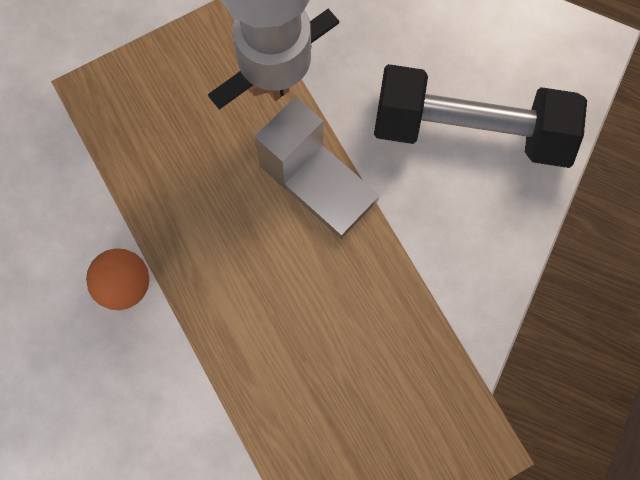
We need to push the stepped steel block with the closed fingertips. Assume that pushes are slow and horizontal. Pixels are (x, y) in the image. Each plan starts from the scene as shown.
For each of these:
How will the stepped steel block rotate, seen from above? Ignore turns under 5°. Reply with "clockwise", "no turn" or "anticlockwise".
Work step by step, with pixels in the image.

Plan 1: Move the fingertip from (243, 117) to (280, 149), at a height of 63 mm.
Center of mass: (302, 158)
Looking along the push, its line passes 16 mm right of the center of mass.
Pushing on the right turns it counterclockwise.
Answer: anticlockwise

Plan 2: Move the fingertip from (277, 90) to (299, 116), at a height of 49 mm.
Center of mass: (302, 158)
Looking along the push, its line passes 17 mm left of the center of mass.
Pushing on the left turns it clockwise.
Answer: clockwise
